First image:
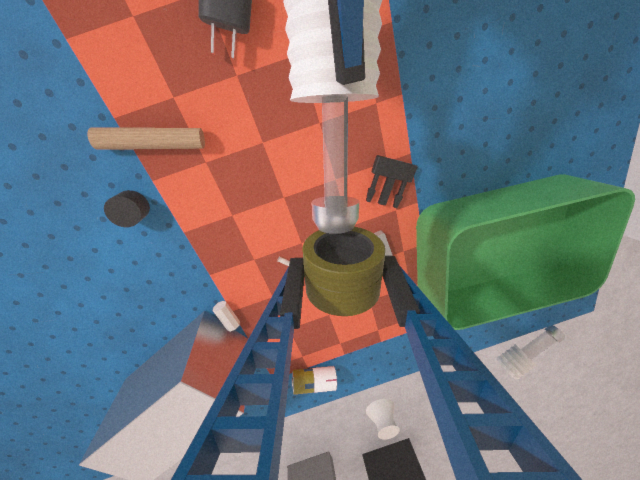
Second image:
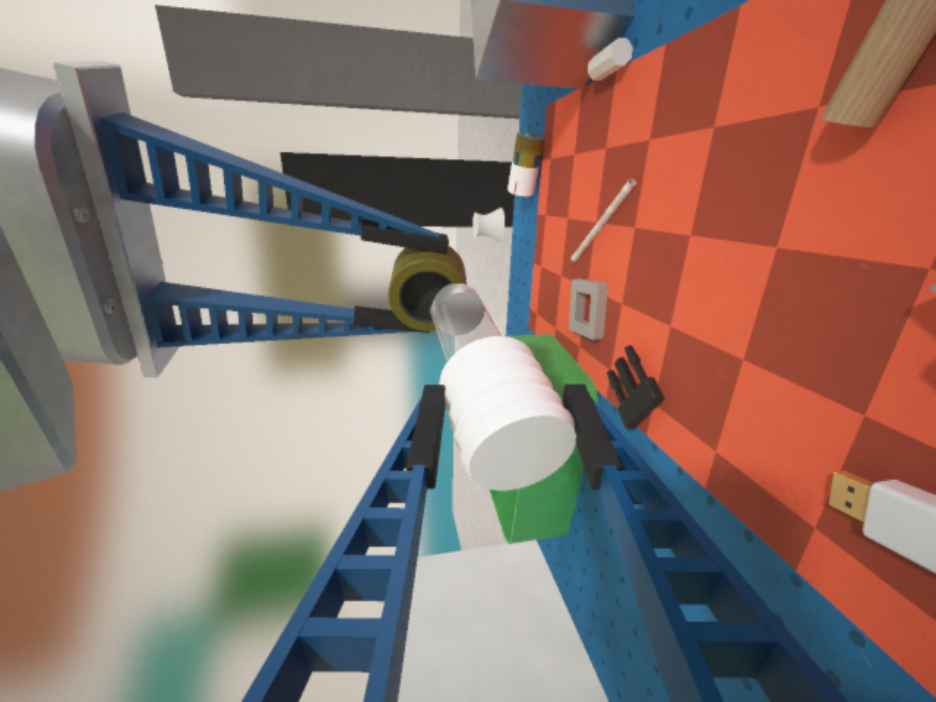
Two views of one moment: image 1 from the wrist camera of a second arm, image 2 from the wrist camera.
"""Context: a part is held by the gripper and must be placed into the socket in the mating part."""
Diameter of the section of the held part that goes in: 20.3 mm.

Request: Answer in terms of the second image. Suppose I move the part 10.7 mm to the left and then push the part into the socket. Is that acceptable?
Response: No. Tilt the part's back end 11 deg to the left and 2 deg nearer to the camera, pivoting on its leading end. Then make that move, and slide it straight in.
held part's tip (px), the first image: [335, 227]
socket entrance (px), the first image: [343, 245]
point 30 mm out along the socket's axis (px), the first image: [345, 176]
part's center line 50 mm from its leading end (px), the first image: [334, 101]
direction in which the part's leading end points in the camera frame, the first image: [0.03, 0.92, 0.38]
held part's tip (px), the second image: [453, 300]
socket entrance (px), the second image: [428, 298]
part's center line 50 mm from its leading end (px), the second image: [487, 375]
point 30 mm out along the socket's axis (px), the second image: [427, 336]
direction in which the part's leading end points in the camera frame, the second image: [-0.25, -0.60, 0.76]
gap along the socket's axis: 3.0 mm
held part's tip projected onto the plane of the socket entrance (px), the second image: [453, 296]
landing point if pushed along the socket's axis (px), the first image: [335, 232]
